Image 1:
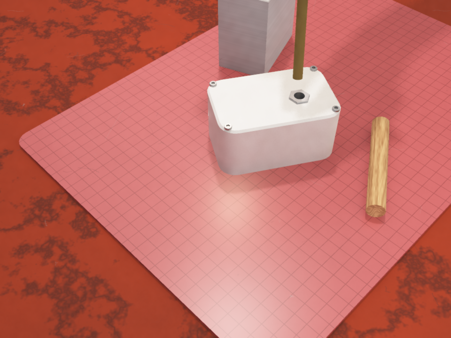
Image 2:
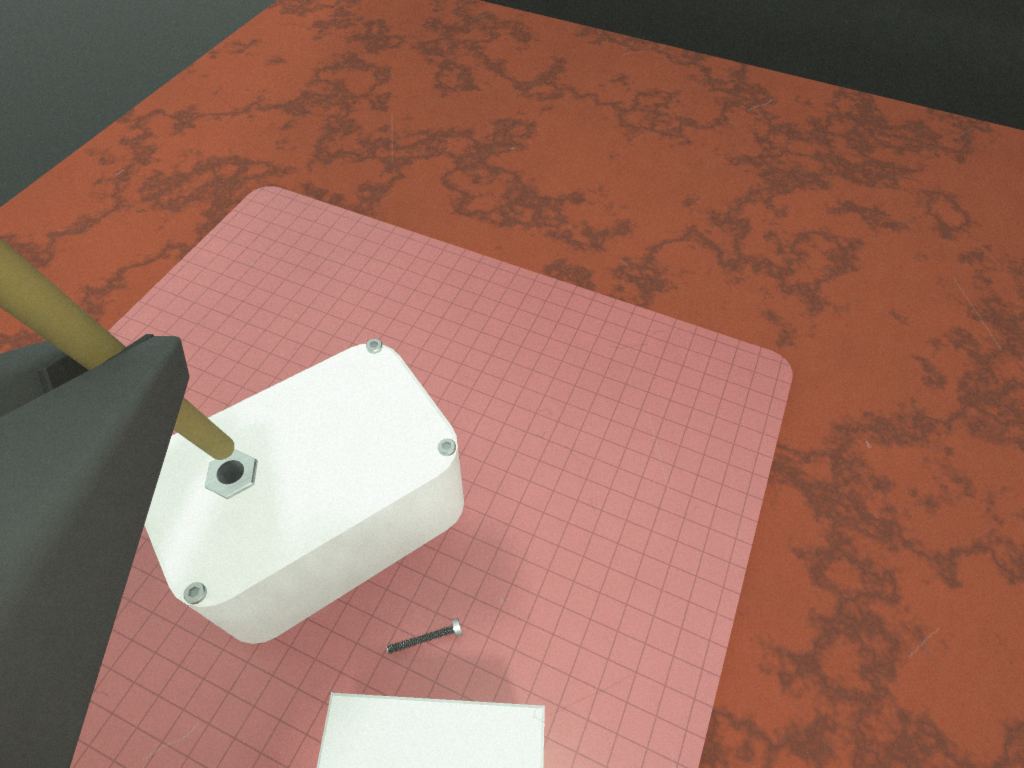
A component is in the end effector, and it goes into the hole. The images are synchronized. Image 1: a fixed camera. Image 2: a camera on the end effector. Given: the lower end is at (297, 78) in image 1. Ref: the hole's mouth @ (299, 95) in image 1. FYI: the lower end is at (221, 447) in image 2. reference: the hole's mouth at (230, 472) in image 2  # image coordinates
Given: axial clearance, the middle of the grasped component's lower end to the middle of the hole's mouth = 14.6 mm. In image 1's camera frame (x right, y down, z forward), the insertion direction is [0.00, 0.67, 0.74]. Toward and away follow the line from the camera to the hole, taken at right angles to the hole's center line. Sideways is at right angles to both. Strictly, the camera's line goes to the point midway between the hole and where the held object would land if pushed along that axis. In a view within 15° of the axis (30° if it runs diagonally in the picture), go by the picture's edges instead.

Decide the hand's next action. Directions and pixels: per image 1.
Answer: Swing the component's back end 2.9° right and 15.5° to the near side, pivoting on its lower end. Shift the component 0.0027 m right and 0.0006 m to the near side. Then push it straight in.
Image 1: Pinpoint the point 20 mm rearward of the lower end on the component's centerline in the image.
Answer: (299, 49)
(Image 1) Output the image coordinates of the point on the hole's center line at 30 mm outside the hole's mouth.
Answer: (303, 60)
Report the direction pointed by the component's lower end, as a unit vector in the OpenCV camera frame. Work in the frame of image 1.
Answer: [0.01, 0.85, 0.53]
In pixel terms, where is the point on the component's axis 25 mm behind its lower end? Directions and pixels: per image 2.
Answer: (188, 421)
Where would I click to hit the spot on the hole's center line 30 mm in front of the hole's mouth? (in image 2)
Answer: (187, 417)
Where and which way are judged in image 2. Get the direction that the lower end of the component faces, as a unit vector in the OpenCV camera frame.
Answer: [-0.12, 0.33, 0.94]
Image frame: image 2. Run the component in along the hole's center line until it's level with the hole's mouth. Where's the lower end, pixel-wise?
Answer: (240, 472)
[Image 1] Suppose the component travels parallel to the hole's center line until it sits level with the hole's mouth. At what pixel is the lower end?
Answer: (295, 94)
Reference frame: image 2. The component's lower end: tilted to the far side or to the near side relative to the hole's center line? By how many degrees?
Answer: Far side, 14.9°
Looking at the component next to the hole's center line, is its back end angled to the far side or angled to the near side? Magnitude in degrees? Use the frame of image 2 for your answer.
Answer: Near side, 14.9°
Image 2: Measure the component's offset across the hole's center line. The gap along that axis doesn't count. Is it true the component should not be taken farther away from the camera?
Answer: No
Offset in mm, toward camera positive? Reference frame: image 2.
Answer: 1.9 mm
